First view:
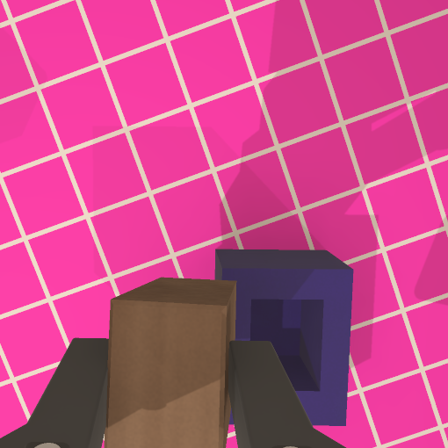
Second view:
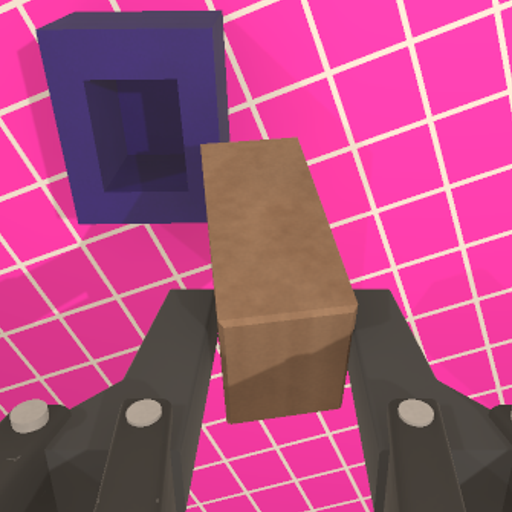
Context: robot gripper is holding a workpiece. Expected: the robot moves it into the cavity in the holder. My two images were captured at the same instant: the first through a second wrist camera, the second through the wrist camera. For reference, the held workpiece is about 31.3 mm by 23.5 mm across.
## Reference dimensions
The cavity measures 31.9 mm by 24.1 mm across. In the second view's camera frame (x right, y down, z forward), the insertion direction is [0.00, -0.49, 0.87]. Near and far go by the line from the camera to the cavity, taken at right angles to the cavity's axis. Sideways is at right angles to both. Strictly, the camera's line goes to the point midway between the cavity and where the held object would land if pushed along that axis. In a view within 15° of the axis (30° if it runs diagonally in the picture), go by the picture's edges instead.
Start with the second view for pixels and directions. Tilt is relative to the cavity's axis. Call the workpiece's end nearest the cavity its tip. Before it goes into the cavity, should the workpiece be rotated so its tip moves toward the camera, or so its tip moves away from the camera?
It should be rotated so its tip moves away from the camera.

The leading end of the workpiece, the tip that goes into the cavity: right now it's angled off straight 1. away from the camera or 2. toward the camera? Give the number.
2

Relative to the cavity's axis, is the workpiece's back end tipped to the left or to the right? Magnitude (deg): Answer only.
Right, 12°

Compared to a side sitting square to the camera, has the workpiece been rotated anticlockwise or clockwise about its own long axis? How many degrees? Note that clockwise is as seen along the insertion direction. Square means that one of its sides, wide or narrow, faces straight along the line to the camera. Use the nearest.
Clockwise, 8°

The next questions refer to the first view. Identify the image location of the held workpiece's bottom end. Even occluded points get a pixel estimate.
[197, 330]

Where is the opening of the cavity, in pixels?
[285, 345]

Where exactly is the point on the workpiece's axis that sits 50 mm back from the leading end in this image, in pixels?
[169, 375]

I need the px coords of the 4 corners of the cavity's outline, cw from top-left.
[251, 299], [323, 299], [319, 391], [248, 390]

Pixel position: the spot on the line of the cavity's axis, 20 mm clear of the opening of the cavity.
[300, 373]

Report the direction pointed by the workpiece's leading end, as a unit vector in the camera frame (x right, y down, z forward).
[0.16, 0.08, 0.98]

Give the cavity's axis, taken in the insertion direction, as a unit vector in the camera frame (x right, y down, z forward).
[0.00, -0.10, 0.99]

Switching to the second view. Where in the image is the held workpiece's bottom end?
[250, 190]

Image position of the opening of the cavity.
[138, 138]

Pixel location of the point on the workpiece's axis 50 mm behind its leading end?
[282, 346]

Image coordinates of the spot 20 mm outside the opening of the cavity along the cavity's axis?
[120, 168]

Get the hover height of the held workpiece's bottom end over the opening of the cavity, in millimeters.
12.4 mm

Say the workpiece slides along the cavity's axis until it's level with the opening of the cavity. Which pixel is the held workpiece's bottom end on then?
[252, 171]

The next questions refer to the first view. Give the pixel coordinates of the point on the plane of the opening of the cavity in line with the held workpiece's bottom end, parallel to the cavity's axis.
[195, 315]

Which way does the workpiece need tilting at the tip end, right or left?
Left
